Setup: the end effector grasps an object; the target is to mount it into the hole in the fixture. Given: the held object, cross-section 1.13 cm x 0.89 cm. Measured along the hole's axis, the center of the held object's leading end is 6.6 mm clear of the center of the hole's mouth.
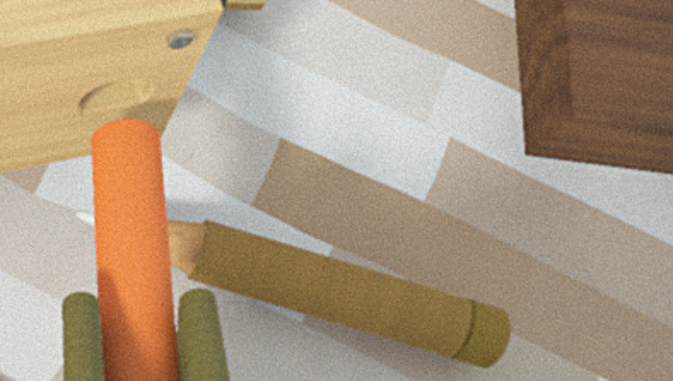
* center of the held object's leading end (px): x=125, y=137
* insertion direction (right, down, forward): [-0.25, -0.93, 0.28]
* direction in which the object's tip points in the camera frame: [-0.03, -0.89, 0.46]
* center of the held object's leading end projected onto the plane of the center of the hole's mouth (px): x=114, y=101
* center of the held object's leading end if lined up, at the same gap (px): x=127, y=134
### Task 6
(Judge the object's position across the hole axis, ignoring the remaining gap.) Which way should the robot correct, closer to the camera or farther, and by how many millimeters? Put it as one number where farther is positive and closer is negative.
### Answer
-1.2 mm
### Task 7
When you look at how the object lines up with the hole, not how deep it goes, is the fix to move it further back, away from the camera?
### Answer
No
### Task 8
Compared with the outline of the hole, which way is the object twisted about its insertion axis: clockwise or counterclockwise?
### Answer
It's twisted counterclockwise.
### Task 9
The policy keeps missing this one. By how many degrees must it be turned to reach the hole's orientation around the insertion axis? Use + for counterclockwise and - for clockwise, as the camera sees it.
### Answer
-6.6°
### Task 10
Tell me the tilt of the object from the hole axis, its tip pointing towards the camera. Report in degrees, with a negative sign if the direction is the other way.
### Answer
-12.6
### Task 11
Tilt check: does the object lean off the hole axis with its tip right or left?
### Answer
right
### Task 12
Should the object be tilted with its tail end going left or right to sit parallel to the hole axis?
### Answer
right
